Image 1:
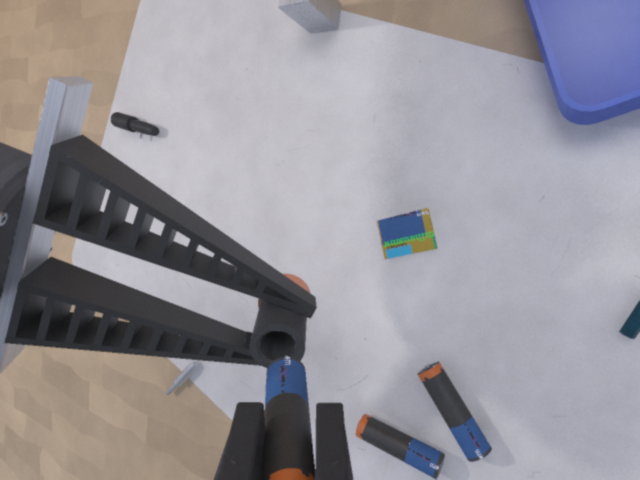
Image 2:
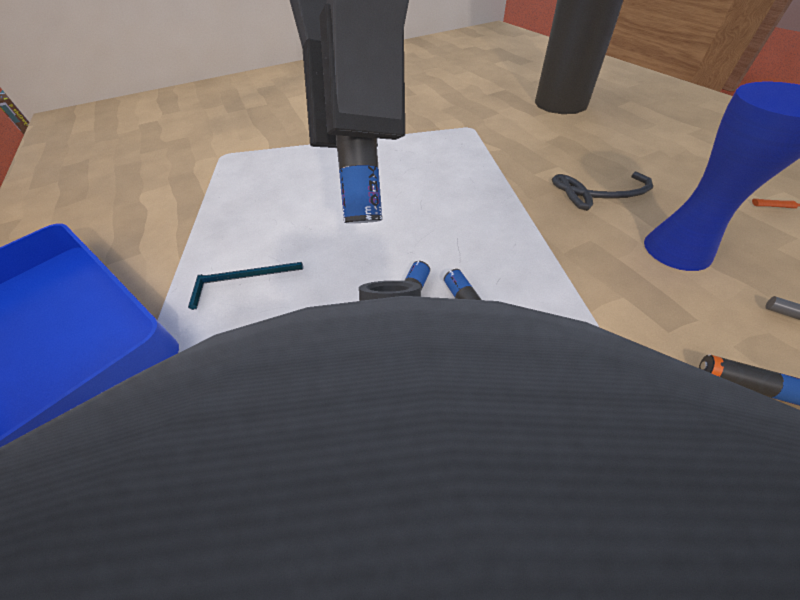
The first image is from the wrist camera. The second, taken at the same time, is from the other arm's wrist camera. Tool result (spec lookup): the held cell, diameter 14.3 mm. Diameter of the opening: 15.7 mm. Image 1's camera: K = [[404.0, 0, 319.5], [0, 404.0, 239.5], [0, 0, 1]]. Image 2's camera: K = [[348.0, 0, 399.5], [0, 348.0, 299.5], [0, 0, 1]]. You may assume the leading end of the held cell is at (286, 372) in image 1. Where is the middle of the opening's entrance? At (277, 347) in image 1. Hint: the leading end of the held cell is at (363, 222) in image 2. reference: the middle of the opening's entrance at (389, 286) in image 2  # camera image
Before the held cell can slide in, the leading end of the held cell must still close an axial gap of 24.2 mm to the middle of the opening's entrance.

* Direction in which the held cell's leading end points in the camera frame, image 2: [0.07, 0.98, 0.16]

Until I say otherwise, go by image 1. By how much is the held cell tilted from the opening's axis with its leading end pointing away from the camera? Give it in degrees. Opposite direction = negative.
1

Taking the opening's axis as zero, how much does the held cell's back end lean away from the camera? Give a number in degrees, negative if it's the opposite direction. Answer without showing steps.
-1
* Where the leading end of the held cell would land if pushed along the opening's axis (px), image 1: (290, 333)
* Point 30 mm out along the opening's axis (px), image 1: (269, 399)

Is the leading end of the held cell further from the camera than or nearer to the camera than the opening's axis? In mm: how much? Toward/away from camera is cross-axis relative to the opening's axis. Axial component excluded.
8.0 mm nearer

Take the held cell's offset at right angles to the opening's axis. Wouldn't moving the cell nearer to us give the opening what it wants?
No
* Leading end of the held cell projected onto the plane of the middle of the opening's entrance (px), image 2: (366, 286)
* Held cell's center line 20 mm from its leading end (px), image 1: (287, 413)
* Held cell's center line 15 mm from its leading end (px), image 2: (359, 179)
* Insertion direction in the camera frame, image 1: [0.00, -0.37, 0.93]

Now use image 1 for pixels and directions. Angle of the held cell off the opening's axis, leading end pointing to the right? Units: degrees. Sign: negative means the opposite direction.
-5

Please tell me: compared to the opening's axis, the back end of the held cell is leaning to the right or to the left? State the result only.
Right

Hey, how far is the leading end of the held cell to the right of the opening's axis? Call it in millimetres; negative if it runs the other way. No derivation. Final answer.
4.6

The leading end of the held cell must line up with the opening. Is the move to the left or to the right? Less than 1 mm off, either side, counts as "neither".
Left
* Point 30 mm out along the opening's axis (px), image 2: (387, 205)
